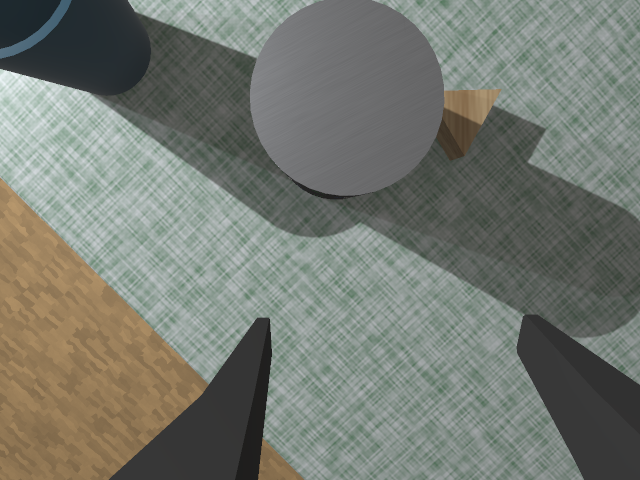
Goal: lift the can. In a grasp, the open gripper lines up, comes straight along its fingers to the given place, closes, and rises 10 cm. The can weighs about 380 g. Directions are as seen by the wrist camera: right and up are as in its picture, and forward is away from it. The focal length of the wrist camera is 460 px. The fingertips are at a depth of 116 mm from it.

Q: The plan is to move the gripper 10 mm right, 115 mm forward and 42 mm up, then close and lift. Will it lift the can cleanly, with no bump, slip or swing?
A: No.

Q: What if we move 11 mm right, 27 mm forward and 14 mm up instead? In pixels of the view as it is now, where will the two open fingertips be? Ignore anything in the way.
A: (316, 273) and (518, 271)

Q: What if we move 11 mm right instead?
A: (315, 335) and (563, 332)
